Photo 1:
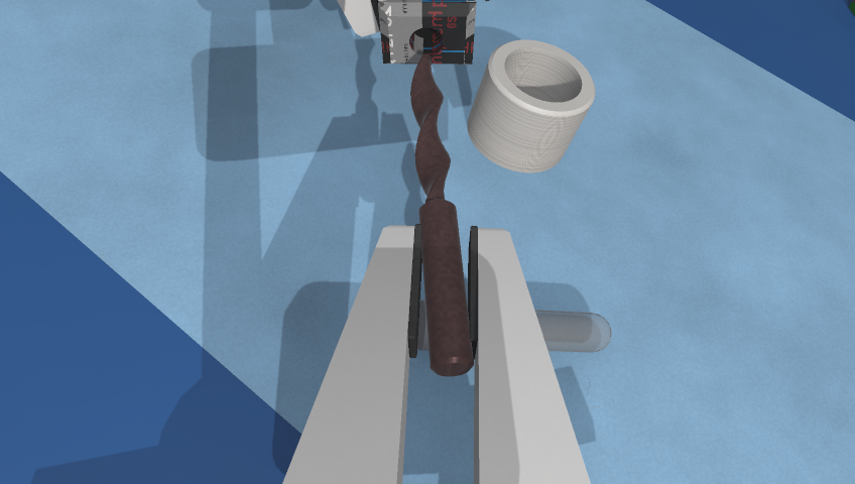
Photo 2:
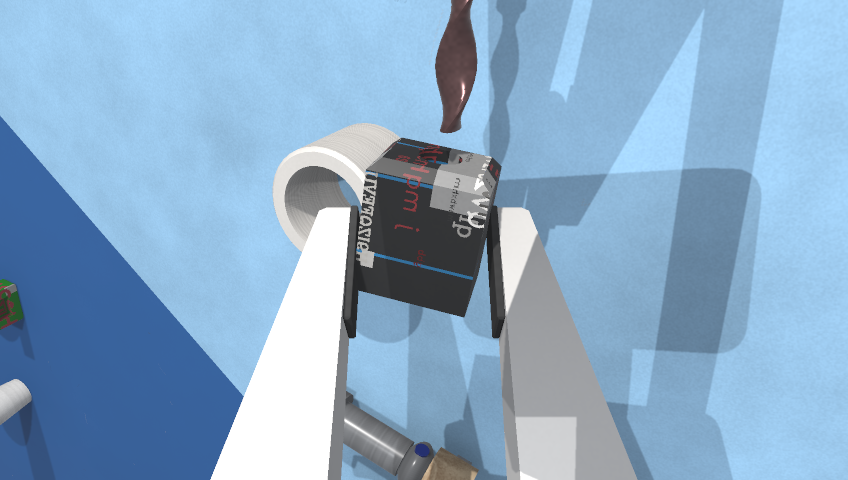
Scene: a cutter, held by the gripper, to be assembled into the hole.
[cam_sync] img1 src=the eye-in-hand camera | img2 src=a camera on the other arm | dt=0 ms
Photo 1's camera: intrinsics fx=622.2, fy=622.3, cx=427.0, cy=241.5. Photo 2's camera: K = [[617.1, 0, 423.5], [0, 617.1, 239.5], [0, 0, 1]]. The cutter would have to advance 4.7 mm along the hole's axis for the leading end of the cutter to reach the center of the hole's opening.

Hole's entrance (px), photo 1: (426, 42)
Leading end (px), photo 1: (424, 66)
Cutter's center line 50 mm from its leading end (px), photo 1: (440, 244)
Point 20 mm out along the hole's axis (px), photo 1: (424, 103)
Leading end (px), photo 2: (450, 128)
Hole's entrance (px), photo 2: (440, 156)
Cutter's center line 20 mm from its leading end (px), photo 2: (460, 13)
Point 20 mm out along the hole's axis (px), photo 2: (459, 44)
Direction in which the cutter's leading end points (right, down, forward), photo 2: [-0.06, 0.90, 0.44]
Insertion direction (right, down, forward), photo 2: [-0.15, 0.89, 0.44]
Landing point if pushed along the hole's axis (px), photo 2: (446, 152)
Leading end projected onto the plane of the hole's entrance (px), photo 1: (424, 52)
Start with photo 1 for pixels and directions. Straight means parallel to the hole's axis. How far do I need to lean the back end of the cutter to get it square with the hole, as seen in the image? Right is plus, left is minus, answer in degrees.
-5°
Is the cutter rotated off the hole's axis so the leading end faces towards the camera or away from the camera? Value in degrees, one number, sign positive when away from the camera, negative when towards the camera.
1
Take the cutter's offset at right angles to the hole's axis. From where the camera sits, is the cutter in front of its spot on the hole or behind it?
behind
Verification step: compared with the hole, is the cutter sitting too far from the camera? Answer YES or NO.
YES
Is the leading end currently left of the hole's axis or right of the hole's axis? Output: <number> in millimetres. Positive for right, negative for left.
-0.4
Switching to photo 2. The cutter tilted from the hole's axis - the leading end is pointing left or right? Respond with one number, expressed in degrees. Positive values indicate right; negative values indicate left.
5
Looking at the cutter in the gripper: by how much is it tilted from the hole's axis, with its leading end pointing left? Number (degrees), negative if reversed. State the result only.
-5
